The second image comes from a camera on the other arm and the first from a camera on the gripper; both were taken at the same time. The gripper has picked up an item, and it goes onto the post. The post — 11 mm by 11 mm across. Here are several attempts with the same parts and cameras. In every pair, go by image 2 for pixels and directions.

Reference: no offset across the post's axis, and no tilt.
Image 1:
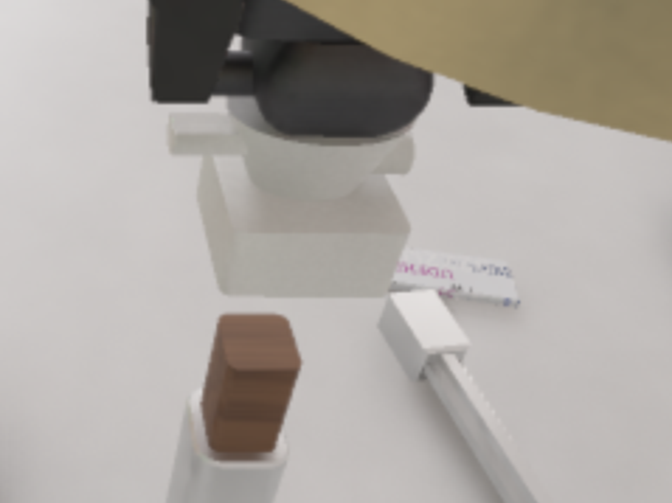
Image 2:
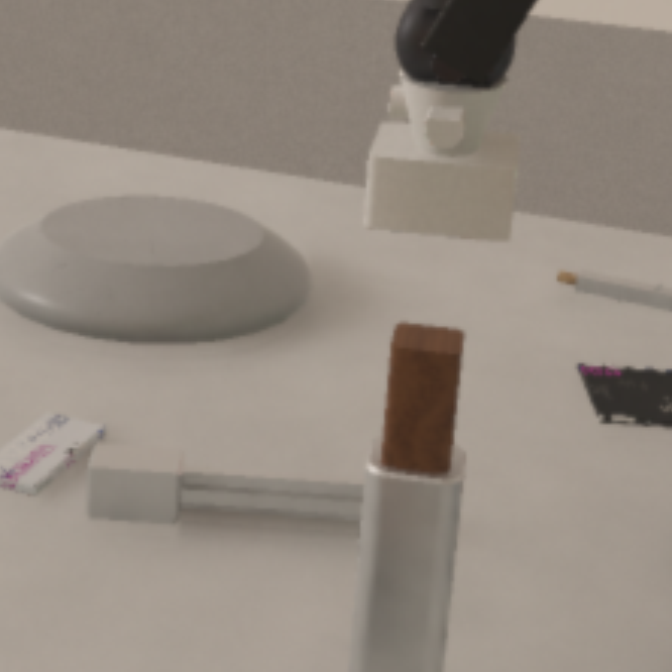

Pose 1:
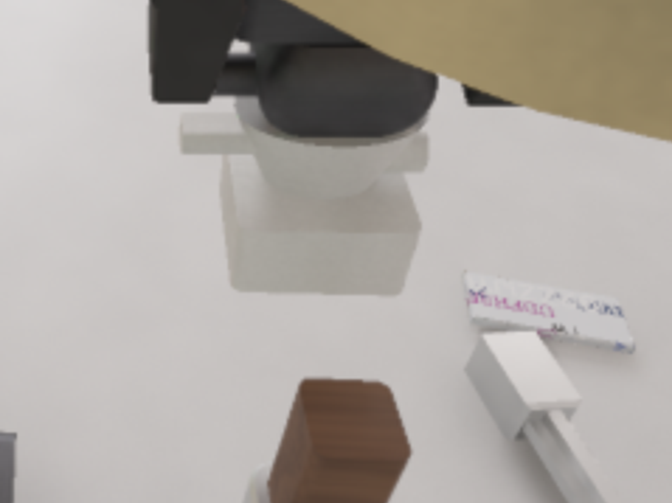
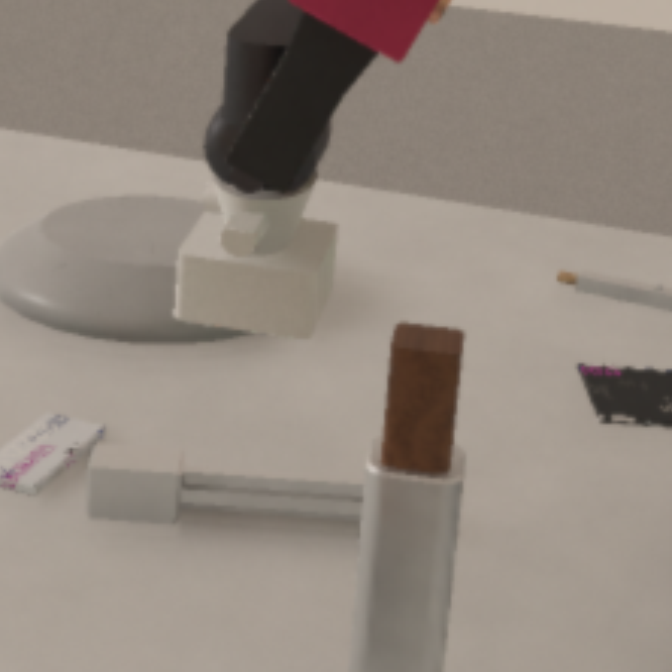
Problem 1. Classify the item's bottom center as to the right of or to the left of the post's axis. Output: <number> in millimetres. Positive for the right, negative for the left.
-27.6

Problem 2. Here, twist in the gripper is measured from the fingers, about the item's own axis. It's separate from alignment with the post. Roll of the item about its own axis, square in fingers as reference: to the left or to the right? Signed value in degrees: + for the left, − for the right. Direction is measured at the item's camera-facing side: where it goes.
5

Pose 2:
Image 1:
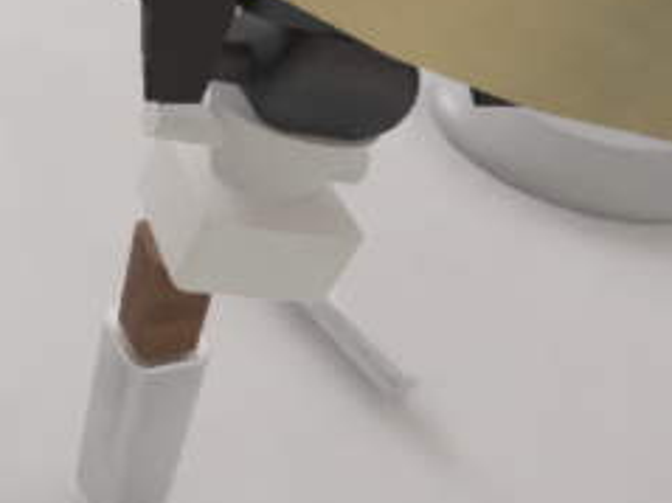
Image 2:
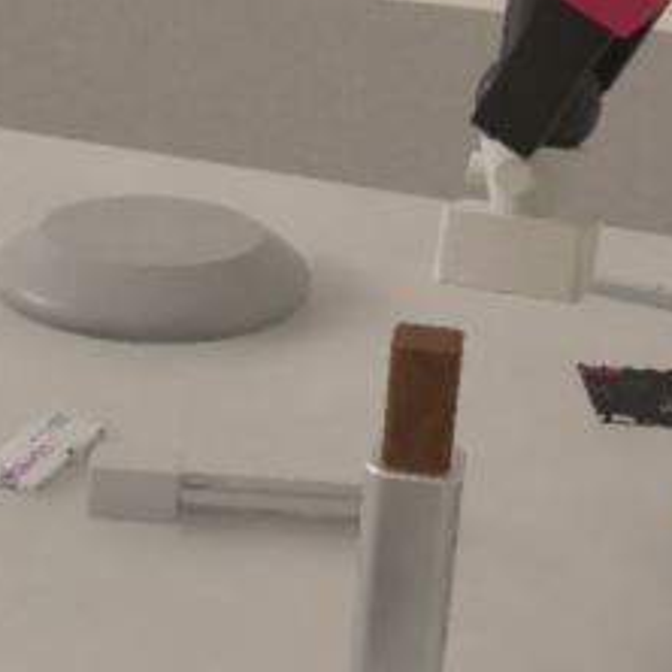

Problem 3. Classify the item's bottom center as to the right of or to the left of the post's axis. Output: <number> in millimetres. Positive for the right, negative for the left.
12.3

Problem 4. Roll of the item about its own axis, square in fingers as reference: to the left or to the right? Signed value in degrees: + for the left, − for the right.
-9

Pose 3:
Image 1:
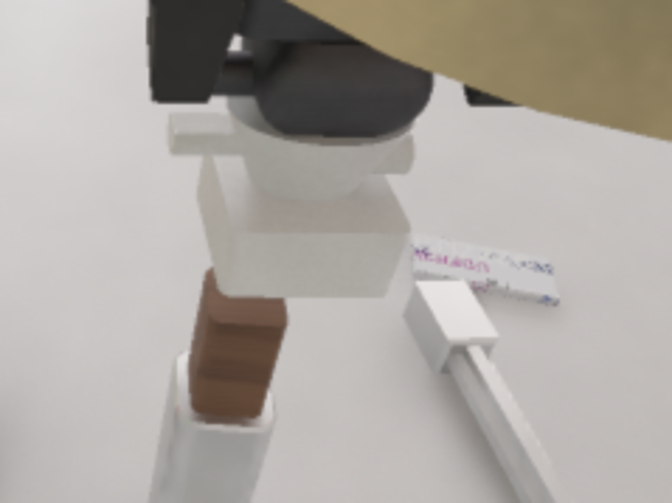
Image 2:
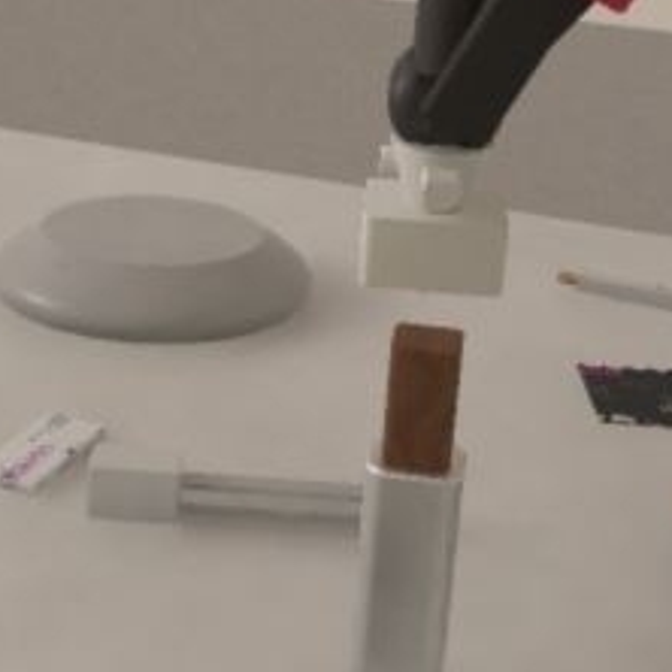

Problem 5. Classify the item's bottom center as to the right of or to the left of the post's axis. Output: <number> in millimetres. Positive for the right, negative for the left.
-0.9

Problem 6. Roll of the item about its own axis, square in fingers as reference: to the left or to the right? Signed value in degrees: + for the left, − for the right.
0

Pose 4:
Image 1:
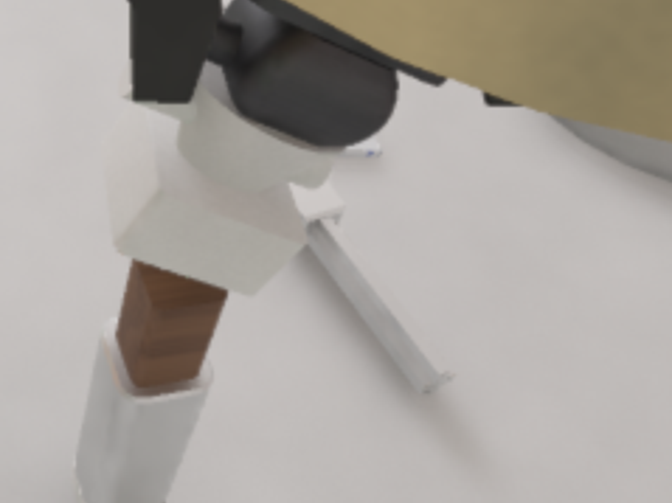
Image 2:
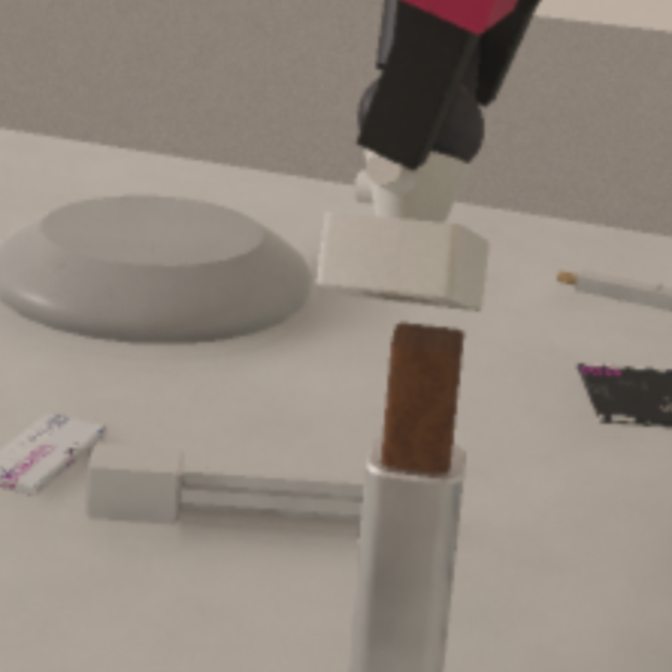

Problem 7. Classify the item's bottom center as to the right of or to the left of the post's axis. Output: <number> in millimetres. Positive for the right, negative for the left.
-4.9

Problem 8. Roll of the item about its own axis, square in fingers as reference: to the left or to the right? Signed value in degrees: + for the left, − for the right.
-1
